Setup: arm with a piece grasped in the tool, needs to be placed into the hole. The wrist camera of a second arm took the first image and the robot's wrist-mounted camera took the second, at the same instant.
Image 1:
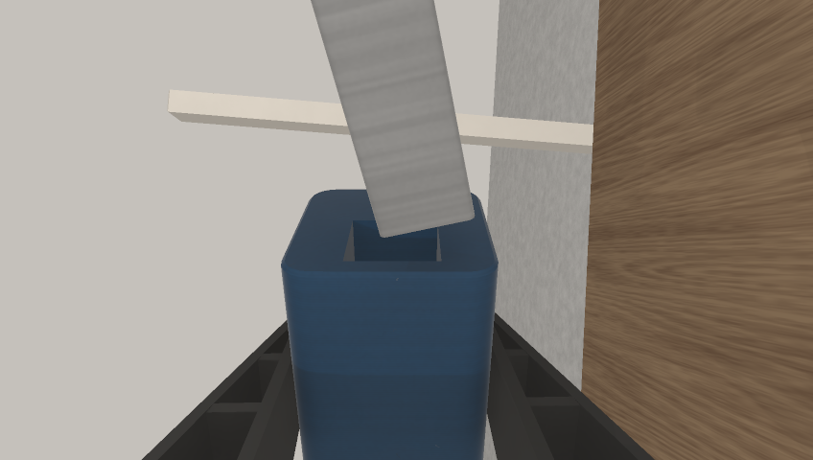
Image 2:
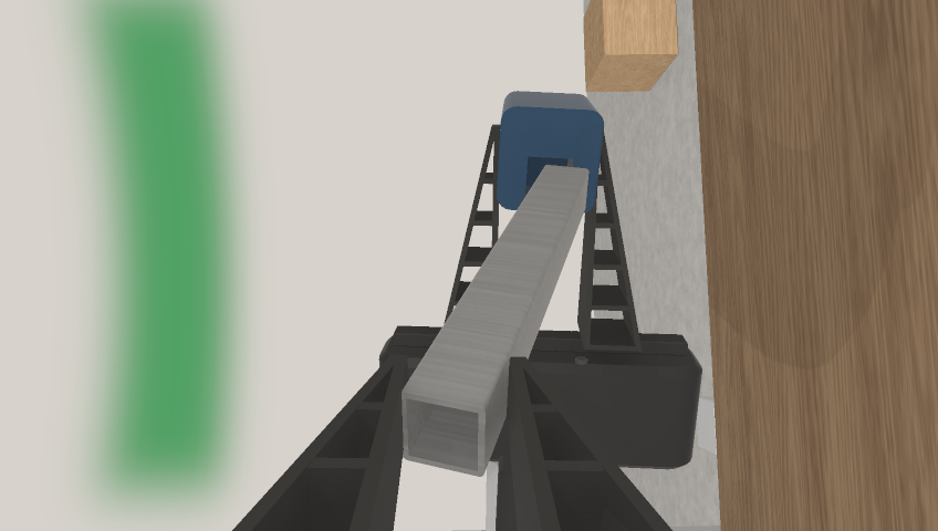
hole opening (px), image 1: [393, 239]
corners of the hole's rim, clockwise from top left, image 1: [352, 220], [437, 220], [441, 261], [342, 260]

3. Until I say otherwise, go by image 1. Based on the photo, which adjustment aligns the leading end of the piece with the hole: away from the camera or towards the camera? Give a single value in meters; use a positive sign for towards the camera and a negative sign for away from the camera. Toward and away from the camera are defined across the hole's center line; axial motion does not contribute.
-0.0008

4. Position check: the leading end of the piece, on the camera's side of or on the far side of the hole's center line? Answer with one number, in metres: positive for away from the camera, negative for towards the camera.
-0.0008
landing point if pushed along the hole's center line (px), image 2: [563, 183]

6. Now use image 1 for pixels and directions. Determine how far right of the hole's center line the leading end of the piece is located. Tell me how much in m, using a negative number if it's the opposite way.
0.0053

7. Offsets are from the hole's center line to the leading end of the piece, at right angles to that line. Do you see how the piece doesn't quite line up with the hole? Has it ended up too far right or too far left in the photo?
It's ended up too far right.

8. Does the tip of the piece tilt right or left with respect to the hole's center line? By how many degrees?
13° right

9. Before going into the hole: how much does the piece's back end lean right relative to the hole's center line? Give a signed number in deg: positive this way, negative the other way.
-13
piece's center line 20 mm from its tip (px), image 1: [396, 88]

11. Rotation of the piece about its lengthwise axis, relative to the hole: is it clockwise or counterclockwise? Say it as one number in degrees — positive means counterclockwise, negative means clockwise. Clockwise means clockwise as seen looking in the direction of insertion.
1
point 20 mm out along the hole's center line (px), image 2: [551, 195]
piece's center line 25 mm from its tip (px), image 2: [551, 214]
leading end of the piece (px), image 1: [425, 206]
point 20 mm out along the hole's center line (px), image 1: [392, 124]

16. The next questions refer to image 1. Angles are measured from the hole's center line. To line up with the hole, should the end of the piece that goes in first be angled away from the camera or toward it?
toward

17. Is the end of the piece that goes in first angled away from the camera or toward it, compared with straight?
away
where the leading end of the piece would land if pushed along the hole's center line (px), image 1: [424, 241]
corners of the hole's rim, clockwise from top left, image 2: [528, 156], [573, 159], [569, 202], [524, 200]

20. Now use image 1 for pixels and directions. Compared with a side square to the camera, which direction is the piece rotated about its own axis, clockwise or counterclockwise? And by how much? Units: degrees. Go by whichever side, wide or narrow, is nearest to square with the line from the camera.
4° clockwise
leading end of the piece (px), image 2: [565, 187]
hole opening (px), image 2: [548, 180]
